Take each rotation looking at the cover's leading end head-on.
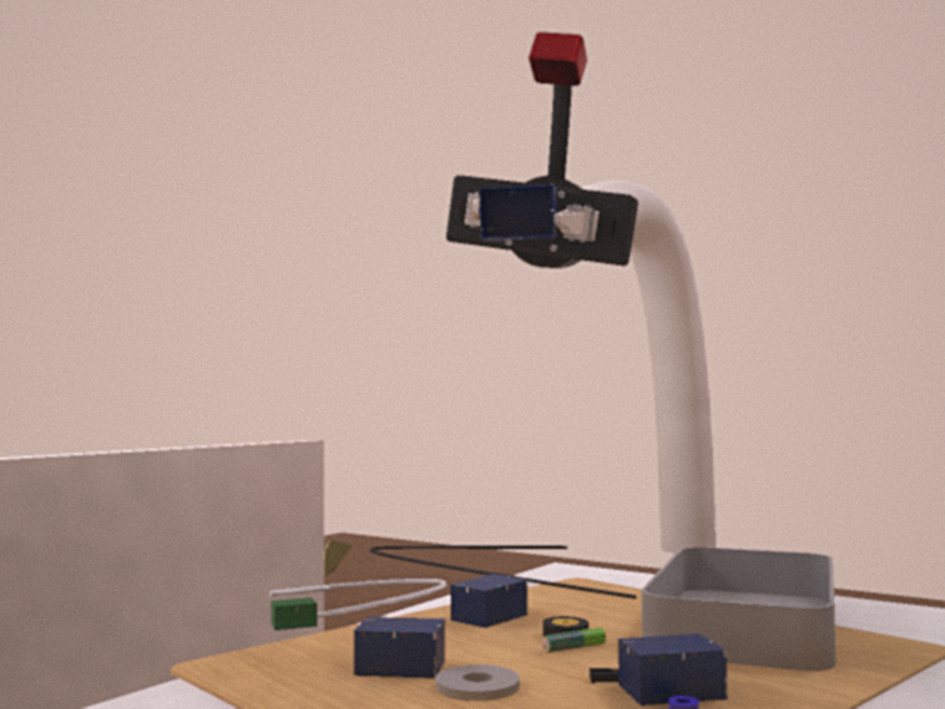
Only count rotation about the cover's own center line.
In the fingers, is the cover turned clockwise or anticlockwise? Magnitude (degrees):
anticlockwise, 10 deg
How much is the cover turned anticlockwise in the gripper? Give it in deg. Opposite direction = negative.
10
